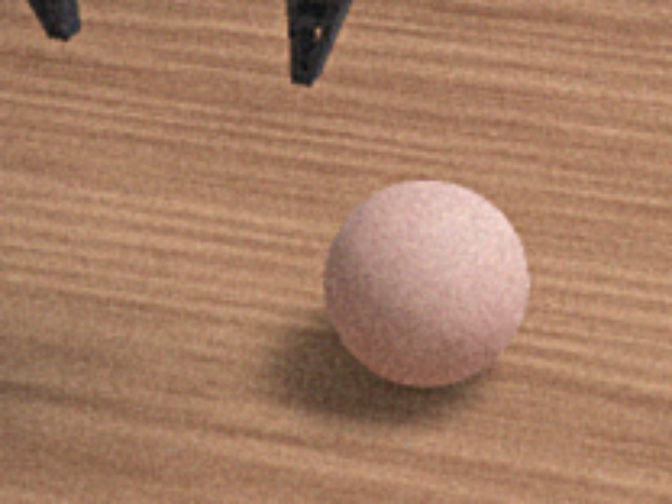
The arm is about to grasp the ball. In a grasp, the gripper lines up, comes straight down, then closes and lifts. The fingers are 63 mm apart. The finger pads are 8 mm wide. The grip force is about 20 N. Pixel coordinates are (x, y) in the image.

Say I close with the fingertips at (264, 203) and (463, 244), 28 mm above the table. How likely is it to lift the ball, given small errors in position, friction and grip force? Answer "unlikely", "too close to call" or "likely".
unlikely
